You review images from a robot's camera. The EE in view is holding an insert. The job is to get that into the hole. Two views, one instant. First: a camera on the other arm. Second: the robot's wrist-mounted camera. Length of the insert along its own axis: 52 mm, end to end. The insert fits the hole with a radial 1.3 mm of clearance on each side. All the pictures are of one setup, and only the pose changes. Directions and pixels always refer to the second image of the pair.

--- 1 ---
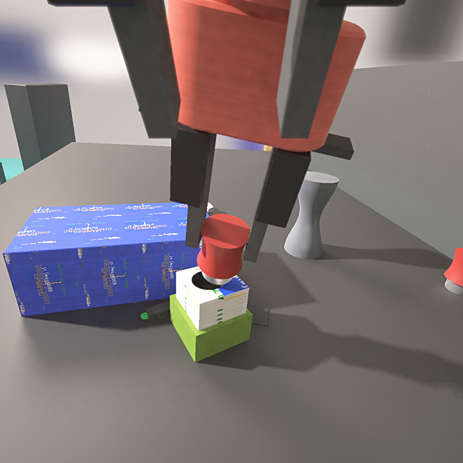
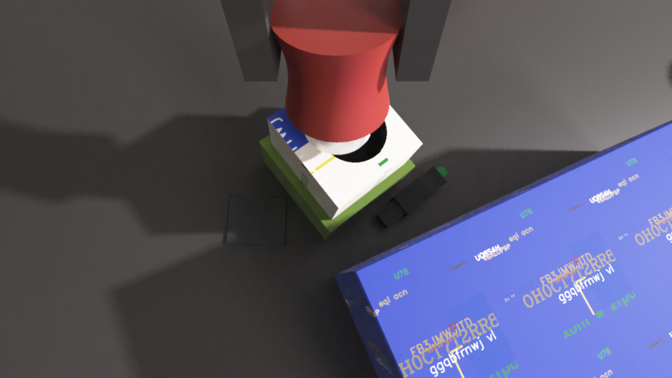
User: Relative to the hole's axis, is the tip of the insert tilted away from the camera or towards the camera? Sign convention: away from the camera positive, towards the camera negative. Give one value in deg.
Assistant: -13.1
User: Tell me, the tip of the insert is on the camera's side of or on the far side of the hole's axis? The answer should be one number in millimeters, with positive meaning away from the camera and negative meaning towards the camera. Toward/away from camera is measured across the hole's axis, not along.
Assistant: -5.0
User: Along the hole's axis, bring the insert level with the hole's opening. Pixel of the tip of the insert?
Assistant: (335, 135)

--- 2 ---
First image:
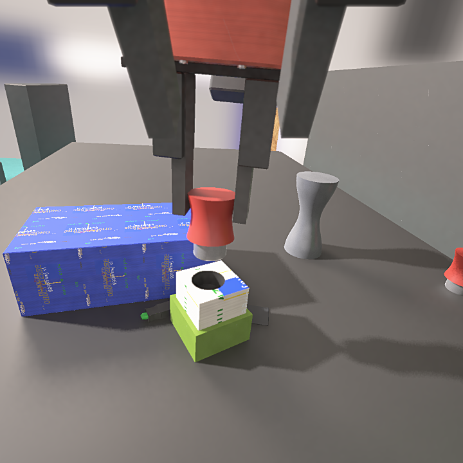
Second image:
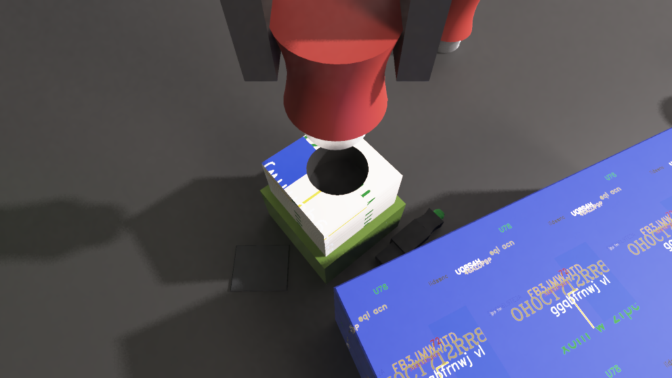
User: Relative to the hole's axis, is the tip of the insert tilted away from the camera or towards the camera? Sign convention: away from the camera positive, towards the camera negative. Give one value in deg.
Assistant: 3.5
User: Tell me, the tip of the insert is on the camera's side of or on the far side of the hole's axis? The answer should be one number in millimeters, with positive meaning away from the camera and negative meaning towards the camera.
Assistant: 3.4
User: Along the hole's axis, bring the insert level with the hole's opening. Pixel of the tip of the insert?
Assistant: (335, 162)
